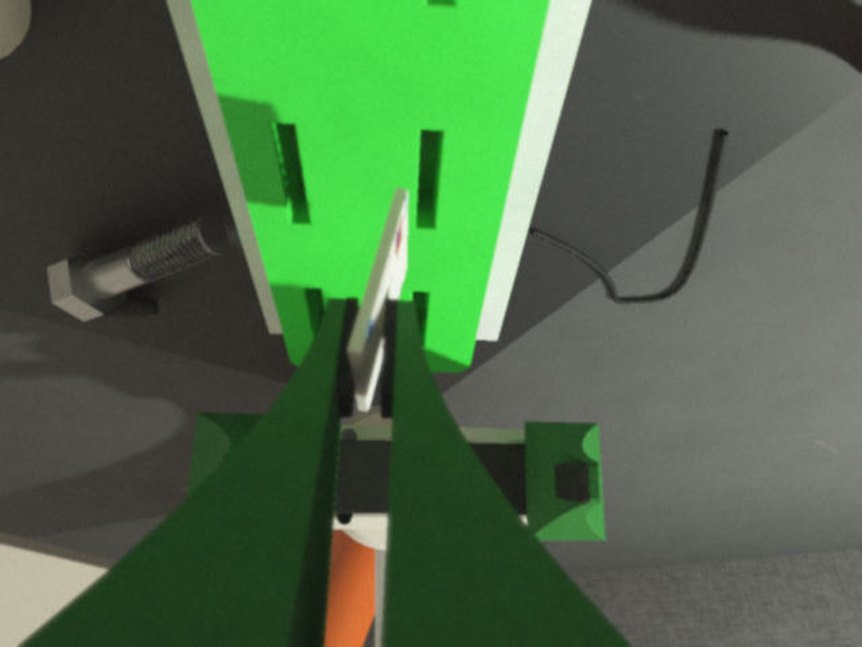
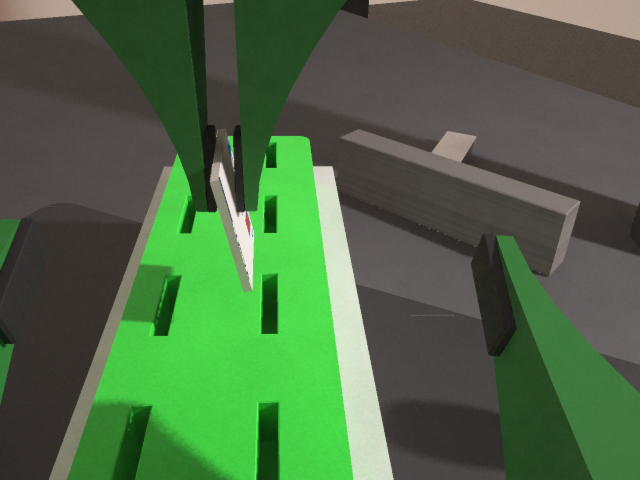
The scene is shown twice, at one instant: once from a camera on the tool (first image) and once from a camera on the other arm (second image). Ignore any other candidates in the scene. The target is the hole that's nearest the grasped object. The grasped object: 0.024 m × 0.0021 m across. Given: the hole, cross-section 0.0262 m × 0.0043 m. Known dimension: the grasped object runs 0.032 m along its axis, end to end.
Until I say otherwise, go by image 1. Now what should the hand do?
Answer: Swing the grasped object's rear end 10.7° right and 4.8° towards the camera, pivoting on its leading end. Move the grasped object 5 mm right. Then slide it straight in.
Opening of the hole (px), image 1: (428, 184)
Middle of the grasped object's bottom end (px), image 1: (401, 231)
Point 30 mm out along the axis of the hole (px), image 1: (427, 304)
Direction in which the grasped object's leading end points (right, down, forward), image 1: [0.19, -0.84, 0.50]
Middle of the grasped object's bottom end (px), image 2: (249, 261)
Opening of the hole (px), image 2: (269, 301)
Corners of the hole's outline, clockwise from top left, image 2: (262, 273), (277, 273), (277, 333), (260, 333)
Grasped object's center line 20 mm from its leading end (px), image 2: (230, 196)
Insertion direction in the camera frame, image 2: [-0.03, 0.85, 0.52]
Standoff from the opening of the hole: 13 mm
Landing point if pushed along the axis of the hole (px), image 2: (250, 301)
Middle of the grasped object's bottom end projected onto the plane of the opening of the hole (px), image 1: (403, 183)
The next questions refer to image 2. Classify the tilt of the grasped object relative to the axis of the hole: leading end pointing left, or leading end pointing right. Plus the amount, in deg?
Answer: Right, 10.8°
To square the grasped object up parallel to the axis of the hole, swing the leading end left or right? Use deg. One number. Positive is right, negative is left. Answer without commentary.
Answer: -10.8
